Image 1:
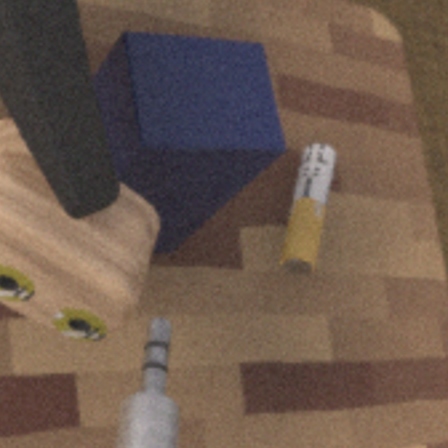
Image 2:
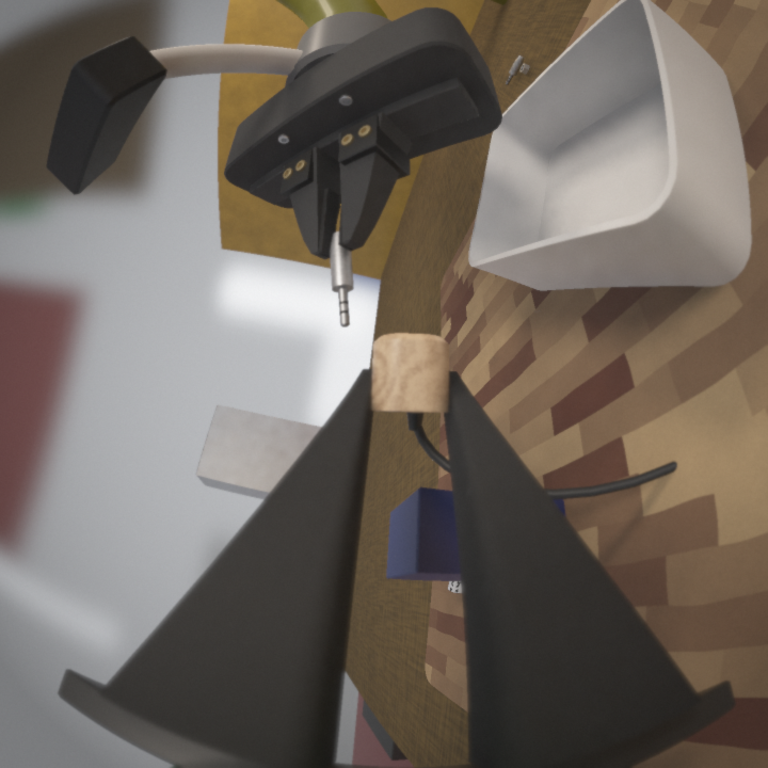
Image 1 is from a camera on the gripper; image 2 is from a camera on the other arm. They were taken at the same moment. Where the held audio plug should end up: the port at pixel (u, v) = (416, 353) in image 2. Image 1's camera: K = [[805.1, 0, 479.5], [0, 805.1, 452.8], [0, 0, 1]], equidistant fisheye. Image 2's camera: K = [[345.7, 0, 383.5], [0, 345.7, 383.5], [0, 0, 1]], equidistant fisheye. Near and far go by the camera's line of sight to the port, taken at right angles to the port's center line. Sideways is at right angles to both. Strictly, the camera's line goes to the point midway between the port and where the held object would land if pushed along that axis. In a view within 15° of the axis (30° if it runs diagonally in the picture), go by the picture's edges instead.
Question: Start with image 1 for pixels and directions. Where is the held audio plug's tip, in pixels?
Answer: (160, 323)
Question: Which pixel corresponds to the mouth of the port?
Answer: (79, 325)
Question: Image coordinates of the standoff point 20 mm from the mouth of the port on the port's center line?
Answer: (49, 435)
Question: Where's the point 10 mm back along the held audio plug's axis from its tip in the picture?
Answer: (153, 383)
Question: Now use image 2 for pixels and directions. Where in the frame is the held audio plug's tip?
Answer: (345, 326)
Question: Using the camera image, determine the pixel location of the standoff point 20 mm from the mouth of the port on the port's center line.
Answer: (417, 296)
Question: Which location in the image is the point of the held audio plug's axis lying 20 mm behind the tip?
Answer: (341, 273)
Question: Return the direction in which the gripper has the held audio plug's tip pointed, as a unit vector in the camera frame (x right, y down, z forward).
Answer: [0.09, 0.99, -0.12]
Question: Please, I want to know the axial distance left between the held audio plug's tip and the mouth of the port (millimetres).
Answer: 9.1 mm
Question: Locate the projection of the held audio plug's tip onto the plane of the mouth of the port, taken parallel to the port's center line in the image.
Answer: (343, 352)
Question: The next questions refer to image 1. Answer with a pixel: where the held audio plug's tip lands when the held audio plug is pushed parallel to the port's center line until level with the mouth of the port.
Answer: (173, 270)
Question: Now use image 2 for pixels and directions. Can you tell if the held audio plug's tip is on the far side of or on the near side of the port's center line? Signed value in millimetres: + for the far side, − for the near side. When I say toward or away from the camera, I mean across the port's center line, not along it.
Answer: 2.3
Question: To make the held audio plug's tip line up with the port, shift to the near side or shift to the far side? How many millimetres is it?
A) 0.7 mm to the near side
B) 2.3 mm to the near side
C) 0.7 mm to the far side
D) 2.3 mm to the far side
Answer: B
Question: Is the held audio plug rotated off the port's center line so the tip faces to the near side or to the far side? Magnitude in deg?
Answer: Near side, 2°
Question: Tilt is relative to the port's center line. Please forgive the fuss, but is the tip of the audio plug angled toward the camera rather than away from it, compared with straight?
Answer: Yes
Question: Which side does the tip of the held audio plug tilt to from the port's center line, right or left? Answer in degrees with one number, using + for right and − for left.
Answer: 7
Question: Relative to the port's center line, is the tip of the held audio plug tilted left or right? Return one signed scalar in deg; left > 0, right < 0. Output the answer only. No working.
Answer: -7
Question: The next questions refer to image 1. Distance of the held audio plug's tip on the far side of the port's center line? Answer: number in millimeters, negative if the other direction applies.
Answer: -21.3
